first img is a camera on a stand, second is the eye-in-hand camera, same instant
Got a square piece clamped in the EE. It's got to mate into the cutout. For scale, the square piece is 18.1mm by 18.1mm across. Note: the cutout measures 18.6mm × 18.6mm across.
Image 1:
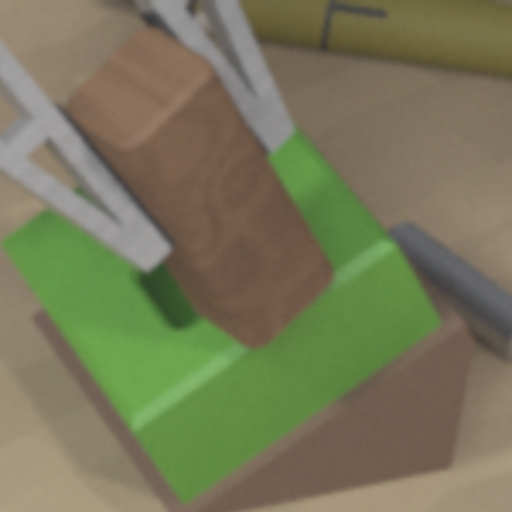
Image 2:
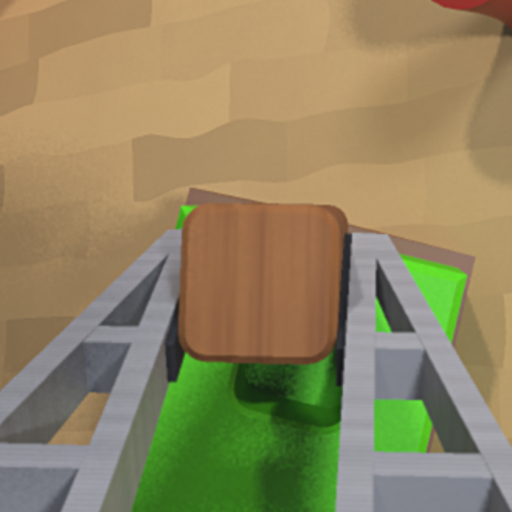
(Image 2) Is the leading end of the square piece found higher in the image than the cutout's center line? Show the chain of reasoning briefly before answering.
Tip at (291, 260), cutout at (298, 362)
Gap along the axis ≈ 2.1 mm
Pushed straight in, it lands at (292, 259)
Its miss has a component of 102.7 px toward the top of the picture
Scale that way ≈ 6.25 px/mm
Offset = 102.7 / 6.25 = 16.4 mm
Answer: yes
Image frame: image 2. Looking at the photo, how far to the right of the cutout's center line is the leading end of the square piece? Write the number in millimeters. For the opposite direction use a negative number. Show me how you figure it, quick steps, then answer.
Tip at (291, 260), cutout at (298, 362)
Gap along the axis ≈ 2.1 mm
Pushed straight in, it lands at (292, 259)
Its miss has a component of 6.7 px left
Scale that way ≈ 6.2 px/mm
Offset = 6.7 / 6.2 = 1.1 mm
Answer: -1.1
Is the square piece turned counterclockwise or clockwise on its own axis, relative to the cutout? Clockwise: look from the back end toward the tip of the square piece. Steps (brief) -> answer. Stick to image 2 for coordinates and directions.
Across its tip, its midline runs from (289, 311) to (292, 209)
Matched to the cutout, that would run from (279, 310) to (303, 211)
So it's rolled about 12° counterclockwise
Answer: counterclockwise
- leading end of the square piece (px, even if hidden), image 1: (266, 293)
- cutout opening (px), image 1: (202, 265)
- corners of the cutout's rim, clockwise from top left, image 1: (128, 268), (226, 198), (278, 262), (177, 333)
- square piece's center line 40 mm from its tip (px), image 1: (160, 122)
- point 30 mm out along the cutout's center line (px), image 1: (122, 140)
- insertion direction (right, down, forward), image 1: [0.48, 0.52, 0.71]
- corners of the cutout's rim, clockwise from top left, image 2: (256, 292), (368, 319), (341, 433), (228, 405)
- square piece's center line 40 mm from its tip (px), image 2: (265, 278)
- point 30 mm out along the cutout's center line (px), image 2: (282, 396)
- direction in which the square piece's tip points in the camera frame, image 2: [0.00, 0.06, 1.00]
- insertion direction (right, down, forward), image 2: [0.00, 0.06, 1.00]
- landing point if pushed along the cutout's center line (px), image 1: (271, 302)
